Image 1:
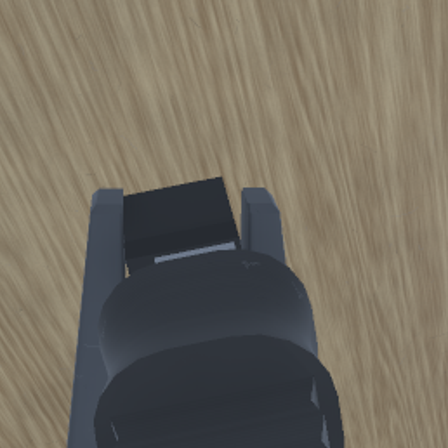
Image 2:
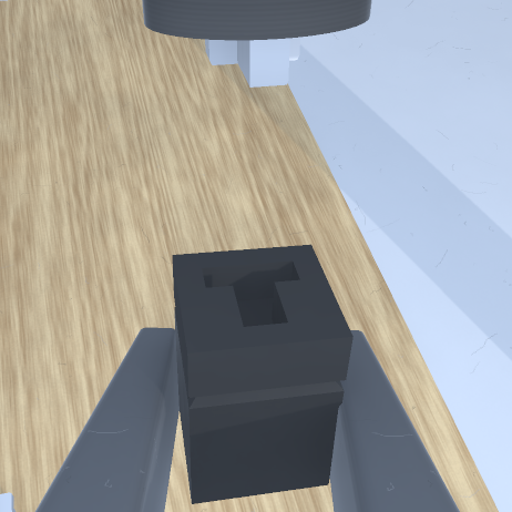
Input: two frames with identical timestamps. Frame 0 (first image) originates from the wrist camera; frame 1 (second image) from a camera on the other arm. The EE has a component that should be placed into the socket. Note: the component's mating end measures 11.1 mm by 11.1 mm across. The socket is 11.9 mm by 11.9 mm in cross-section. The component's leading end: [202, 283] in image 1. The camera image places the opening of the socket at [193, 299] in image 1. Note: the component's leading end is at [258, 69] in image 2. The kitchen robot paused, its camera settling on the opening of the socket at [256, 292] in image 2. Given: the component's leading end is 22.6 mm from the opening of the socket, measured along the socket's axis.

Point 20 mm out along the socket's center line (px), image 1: [204, 360]
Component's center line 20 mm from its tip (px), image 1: [211, 358]
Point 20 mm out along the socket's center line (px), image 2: [264, 141]
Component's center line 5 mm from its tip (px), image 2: [259, 26]
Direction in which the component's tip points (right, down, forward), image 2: [-0.01, 0.80, 0.61]
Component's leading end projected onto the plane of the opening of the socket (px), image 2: [251, 229]
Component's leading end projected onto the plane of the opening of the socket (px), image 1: [189, 219]

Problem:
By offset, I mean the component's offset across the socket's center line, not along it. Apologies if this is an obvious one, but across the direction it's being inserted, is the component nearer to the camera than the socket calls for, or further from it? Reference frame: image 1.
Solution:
nearer

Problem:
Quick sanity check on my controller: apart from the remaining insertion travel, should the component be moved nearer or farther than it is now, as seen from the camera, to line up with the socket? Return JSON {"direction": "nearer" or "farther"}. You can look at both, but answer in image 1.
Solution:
{"direction": "farther"}

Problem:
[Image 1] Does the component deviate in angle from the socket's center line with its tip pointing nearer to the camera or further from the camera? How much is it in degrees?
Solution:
1.1° nearer

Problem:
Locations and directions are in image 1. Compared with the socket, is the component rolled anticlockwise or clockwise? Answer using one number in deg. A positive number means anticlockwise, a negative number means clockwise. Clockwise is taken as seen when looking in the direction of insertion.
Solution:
+1.0
